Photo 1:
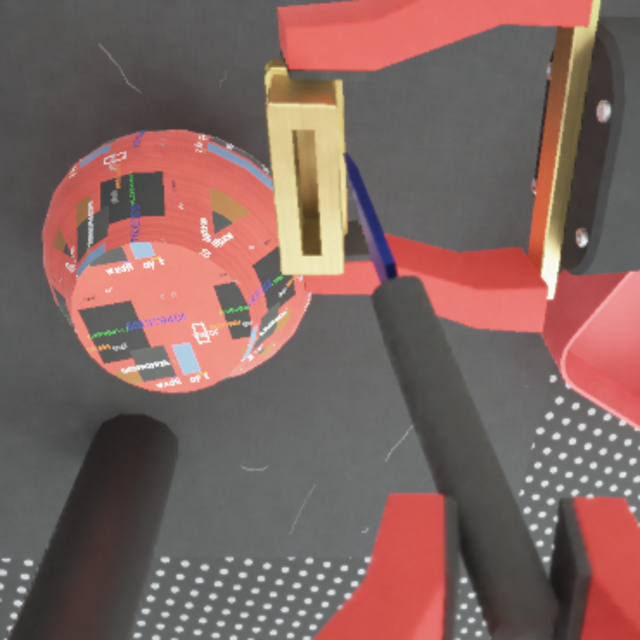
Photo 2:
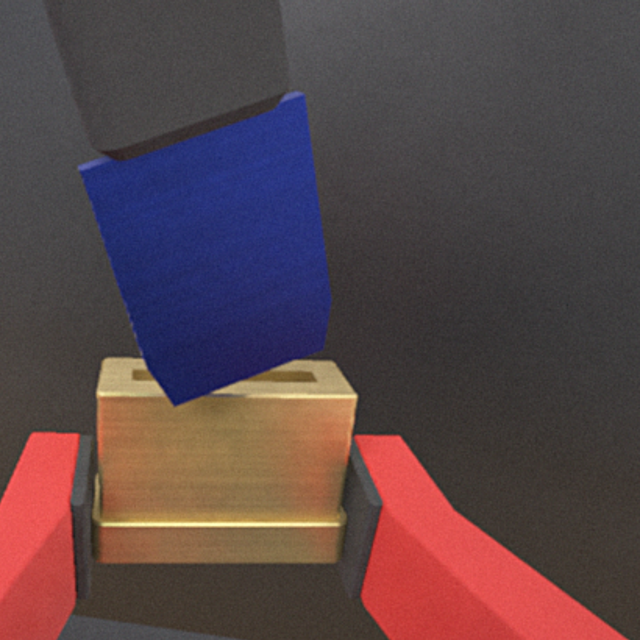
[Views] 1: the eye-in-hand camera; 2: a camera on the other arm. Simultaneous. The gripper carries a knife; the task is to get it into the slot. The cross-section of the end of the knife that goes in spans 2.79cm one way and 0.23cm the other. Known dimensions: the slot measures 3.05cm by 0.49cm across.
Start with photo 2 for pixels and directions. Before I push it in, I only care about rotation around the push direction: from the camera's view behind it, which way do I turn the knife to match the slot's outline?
Clockwise

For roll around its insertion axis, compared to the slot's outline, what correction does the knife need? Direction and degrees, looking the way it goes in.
Clockwise 13°

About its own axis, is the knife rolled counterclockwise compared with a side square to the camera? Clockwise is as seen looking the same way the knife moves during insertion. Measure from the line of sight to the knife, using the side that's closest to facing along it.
yes

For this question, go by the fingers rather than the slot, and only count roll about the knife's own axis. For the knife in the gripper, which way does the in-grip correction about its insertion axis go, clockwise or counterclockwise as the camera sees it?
clockwise

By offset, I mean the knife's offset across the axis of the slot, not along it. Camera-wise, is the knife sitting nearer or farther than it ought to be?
nearer

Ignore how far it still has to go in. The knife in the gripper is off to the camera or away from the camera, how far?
To the camera, 10.6 mm.

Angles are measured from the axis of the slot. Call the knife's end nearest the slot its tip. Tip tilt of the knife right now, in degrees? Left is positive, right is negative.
-14°

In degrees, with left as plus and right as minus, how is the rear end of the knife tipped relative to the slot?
+14°

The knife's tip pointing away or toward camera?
away

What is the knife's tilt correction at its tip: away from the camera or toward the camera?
The tip needs 15° toward the camera.
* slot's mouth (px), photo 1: (307, 196)
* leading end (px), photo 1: (356, 195)
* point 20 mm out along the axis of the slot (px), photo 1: (306, 234)
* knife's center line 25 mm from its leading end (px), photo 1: (386, 271)
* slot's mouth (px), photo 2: (224, 375)
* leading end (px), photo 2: (248, 376)
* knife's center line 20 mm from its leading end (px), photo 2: (220, 255)
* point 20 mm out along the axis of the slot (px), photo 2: (231, 255)
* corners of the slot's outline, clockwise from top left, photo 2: (132, 369), (311, 371), (318, 382), (131, 380)
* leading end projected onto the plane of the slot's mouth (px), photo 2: (246, 404)
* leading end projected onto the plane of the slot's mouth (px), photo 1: (355, 187)

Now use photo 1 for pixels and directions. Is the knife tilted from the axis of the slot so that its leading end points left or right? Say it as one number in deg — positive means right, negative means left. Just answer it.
-12

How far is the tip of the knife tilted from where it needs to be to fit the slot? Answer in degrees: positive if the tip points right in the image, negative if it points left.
-12°

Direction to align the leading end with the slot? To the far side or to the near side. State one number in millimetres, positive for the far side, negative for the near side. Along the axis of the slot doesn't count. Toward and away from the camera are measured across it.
+2.4
